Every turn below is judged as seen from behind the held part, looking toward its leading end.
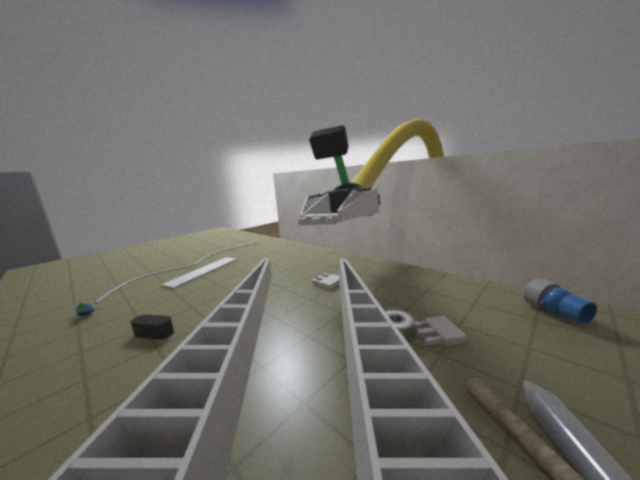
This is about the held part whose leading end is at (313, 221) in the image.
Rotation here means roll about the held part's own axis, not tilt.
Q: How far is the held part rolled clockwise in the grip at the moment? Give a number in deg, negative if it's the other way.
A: -4
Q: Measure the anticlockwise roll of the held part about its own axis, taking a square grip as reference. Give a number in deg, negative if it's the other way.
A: 4
